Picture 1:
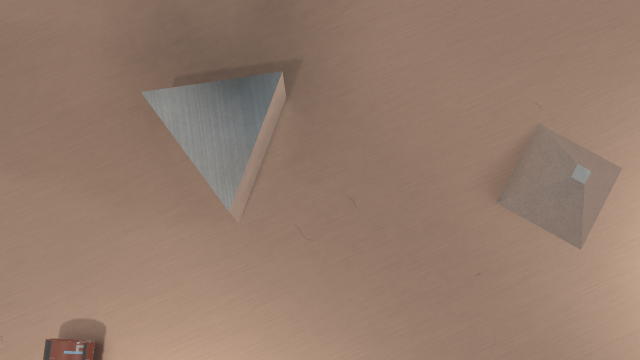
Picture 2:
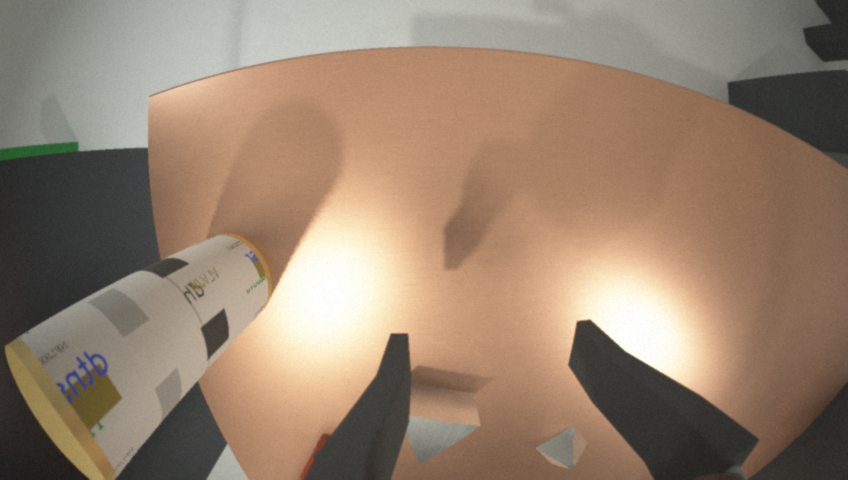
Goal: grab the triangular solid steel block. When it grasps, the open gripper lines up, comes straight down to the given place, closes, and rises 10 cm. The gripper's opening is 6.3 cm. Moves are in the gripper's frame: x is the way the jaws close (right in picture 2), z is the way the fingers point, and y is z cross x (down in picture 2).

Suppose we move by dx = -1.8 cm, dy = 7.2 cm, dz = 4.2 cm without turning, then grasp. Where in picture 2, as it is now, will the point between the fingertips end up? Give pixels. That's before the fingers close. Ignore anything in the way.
[442, 412]

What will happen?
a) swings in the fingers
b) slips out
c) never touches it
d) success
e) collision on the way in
d
